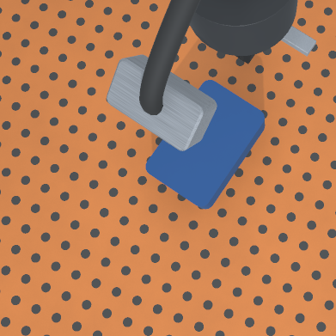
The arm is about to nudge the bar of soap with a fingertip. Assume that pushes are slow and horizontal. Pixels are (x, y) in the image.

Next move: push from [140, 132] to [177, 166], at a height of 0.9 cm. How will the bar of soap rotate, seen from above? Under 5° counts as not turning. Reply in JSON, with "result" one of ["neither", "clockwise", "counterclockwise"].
{"result": "counterclockwise"}
